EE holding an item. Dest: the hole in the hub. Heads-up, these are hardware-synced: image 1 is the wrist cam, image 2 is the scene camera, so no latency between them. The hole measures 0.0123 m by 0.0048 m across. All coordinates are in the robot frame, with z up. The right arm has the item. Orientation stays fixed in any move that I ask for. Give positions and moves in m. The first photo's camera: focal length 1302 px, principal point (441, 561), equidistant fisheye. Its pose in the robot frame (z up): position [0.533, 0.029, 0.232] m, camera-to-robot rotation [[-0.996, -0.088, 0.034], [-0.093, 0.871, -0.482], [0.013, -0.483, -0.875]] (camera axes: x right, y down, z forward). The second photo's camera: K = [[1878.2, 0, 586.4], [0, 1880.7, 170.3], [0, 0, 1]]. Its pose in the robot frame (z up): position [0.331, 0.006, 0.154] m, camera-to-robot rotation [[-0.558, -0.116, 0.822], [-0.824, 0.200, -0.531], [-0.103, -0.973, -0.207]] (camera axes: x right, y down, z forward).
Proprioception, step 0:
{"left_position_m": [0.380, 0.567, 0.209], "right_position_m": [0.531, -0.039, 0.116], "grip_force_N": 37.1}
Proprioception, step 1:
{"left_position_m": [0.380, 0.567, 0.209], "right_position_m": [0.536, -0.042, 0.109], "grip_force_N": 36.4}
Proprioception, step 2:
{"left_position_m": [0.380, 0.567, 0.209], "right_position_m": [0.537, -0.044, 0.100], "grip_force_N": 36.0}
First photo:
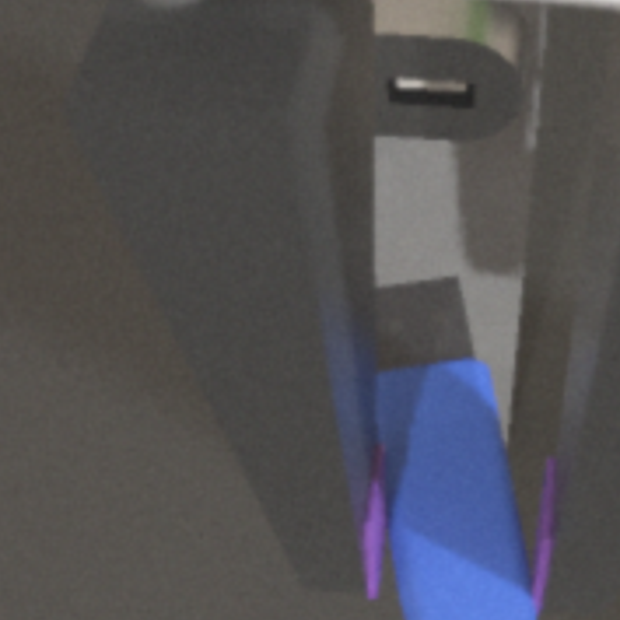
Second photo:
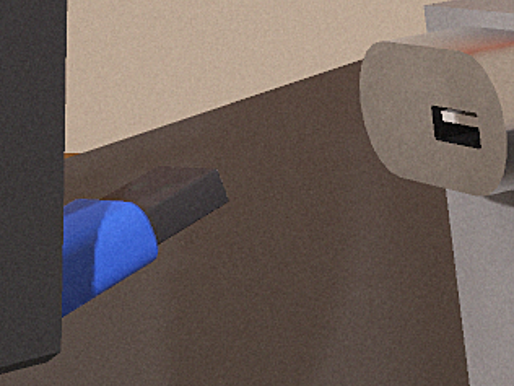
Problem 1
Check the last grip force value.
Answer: 36.0 N
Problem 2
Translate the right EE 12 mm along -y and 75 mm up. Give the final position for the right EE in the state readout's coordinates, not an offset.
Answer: [0.537, -0.056, 0.175]
